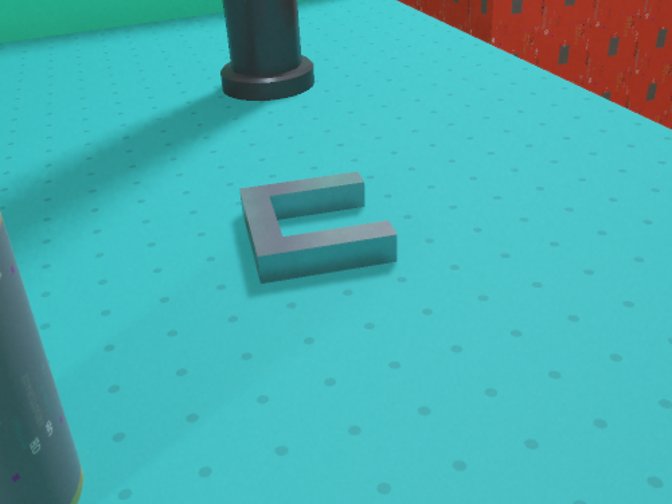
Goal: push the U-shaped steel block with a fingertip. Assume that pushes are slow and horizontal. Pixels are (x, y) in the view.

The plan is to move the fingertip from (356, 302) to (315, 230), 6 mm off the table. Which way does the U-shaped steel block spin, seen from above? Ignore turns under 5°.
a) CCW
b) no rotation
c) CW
a
